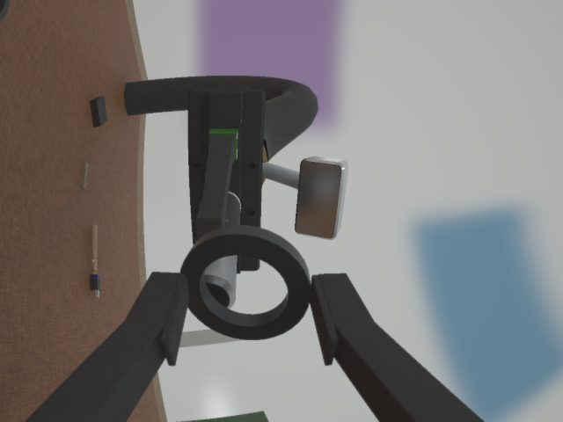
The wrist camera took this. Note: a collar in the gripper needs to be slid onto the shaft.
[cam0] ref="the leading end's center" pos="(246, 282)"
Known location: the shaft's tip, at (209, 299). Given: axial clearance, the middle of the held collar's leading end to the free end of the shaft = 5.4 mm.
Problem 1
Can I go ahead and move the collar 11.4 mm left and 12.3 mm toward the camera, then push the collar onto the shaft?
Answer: Not yet. That move goes the wrong way. Tilt the collar's rear end 9 degrees right, pivoting on its leading end. Move the collar 11.4 mm left and 12.3 mm away from the camera. Then push it straight on.
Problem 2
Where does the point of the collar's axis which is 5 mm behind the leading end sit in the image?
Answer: (243, 291)
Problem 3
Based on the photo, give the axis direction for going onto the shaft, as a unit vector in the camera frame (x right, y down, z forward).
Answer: [-0.11, -0.38, 0.92]
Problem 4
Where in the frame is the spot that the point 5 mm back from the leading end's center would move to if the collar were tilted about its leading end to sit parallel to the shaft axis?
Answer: (246, 291)
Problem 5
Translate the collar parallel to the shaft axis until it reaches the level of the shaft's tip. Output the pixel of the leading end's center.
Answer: (245, 272)
